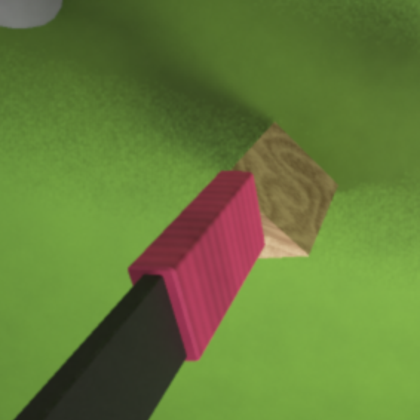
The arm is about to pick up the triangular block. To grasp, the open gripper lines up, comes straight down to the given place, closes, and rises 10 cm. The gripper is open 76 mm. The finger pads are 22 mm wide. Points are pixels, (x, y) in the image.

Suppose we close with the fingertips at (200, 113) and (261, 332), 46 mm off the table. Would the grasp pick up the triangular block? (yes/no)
no
